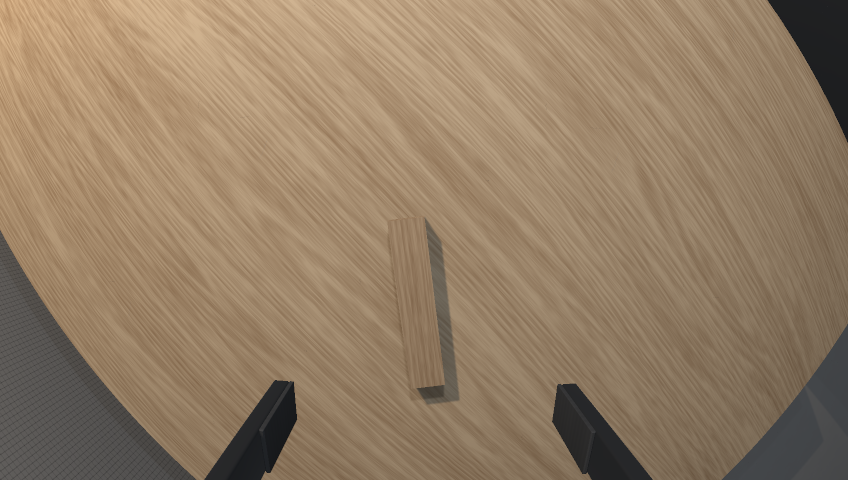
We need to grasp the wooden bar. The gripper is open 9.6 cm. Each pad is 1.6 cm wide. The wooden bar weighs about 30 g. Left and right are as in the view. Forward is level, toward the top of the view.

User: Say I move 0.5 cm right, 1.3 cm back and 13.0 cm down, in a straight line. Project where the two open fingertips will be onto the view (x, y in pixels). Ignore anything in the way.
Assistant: (355, 327) and (501, 329)

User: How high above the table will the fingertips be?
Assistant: 3.9 cm

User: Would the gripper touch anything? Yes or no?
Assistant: No

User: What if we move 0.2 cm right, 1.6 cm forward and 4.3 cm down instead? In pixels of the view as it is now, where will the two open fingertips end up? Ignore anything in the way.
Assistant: (322, 325) and (534, 328)

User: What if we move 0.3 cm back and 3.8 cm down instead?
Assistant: (317, 368) and (529, 371)
